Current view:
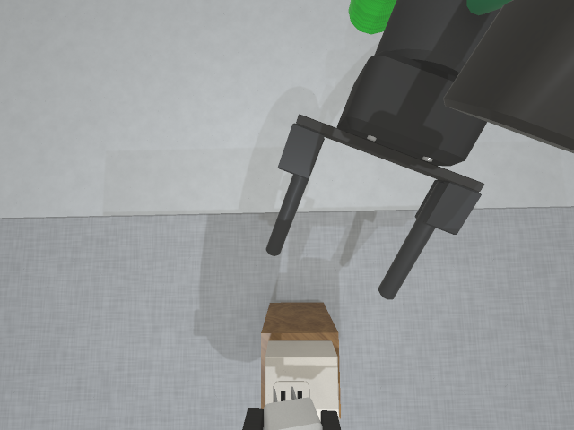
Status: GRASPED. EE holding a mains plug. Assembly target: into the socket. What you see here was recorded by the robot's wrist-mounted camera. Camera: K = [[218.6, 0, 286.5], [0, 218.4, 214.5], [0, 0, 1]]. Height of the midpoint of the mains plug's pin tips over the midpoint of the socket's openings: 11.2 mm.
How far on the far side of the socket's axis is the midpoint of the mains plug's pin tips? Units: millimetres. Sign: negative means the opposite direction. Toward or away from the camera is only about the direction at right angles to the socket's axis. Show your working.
Tip at [282, 391], socket at [291, 396]
Gap along the axis ≈ 11.2 mm
Pushed straight in, it lands at [283, 381]
Its miss has a component of 15.2 px closer to the camera
Scale that way ≈ 1.41 px/mm
Offset = 15.2 / 1.41 = 10.8 mm
So: -10.8
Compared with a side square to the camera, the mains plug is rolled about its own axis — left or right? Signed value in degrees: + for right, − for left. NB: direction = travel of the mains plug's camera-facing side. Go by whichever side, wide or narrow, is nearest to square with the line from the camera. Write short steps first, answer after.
Across its tip, its midline runs from [272, 393] to [292, 390]
Square to the camera, that would run from [273, 395] to [292, 387]
So it's rolled about 14° right
So: 14
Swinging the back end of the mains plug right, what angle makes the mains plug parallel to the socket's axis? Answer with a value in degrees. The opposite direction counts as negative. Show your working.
Tip at [282, 391]
20 mm back along its center line: [288, 416]
If it were straight, that would be at [281, 415]
The difference has a component of 6.9 px right
At about 1.63 px/mm, that's 6.9 / 1.63 = 4.2 mm
Its back end leans asin(4.2 / 20) = 12° that way, so its tip points left
So: -12
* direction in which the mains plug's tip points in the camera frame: [-0.20, 0.03, 0.98]
